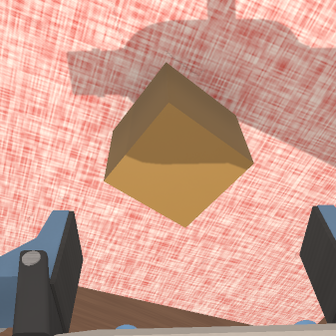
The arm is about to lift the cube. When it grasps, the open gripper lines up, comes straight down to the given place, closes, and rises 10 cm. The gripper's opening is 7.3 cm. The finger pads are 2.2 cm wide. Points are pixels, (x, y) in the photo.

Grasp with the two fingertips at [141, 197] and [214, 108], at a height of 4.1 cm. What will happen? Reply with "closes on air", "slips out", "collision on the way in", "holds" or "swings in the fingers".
holds
